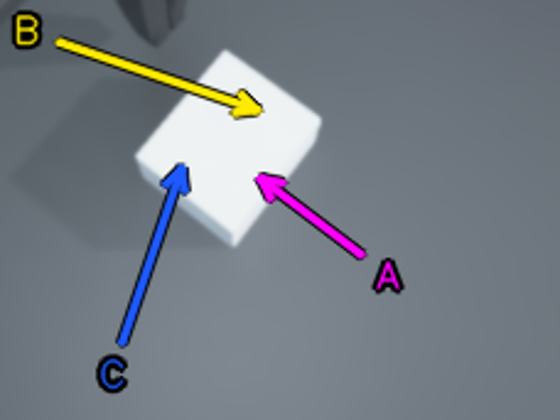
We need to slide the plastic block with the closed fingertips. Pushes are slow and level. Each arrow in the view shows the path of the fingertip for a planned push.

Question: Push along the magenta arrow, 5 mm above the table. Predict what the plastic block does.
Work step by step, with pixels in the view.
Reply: The push goes from [361, 254] to [261, 178].
In the view, it goes mostly left.
The center of mass is at [229, 148]. Projected to the push's height, it's at [228, 154].
The push's line passes through the center of mass.
Pushing left, through the center of mass, slides it with almost no turn.
Answer: It slides along with almost no turn.
